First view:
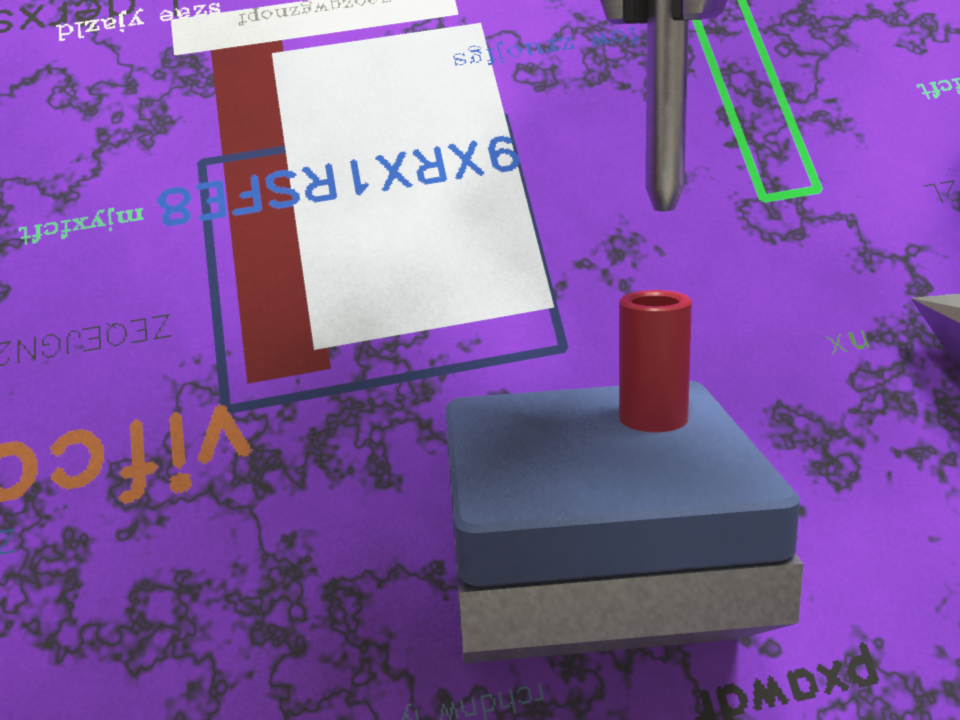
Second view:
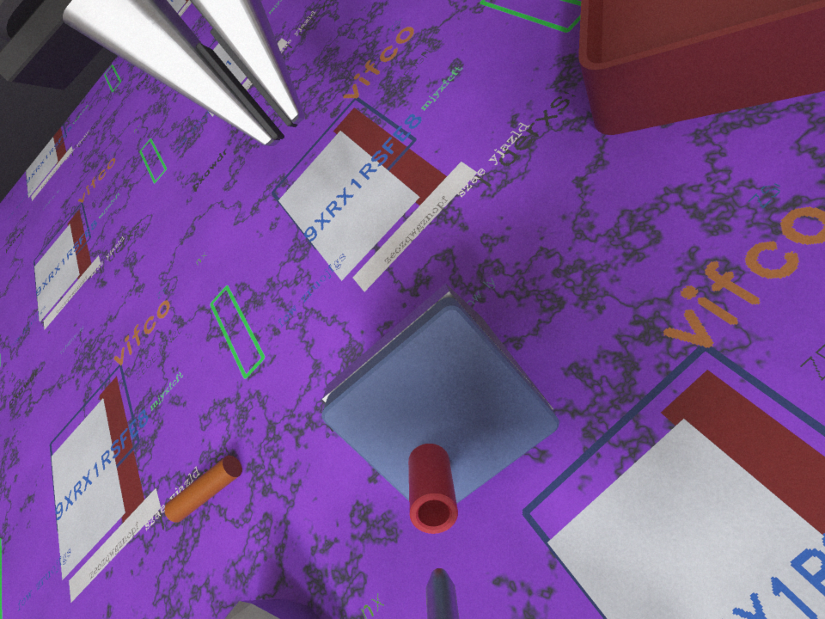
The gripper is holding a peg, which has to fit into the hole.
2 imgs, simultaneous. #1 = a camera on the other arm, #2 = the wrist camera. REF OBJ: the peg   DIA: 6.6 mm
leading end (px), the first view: (664, 209)
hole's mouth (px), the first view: (655, 298)
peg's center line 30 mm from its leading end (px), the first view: (667, 25)
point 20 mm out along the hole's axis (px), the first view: (657, 185)
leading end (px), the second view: (439, 574)
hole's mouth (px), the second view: (433, 514)
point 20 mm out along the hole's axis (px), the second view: (440, 580)
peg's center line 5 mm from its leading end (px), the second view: (440, 593)
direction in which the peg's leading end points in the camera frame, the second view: [-0.01, -0.28, 0.96]
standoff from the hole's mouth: 15 mm
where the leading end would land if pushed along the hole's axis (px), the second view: (434, 525)
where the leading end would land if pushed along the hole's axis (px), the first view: (662, 294)

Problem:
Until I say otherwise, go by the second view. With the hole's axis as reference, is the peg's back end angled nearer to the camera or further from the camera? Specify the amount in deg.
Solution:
0°

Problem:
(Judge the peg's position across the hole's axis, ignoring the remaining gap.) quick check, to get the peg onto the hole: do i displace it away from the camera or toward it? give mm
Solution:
toward the camera, 3 mm

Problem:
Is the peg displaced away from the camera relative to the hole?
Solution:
Yes

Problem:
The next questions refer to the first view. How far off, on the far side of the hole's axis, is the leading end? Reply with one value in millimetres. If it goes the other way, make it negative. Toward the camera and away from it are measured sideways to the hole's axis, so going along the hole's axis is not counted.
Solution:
3

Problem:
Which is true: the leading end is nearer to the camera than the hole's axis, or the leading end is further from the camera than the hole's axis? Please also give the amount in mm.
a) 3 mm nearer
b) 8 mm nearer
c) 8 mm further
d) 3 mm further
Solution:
d
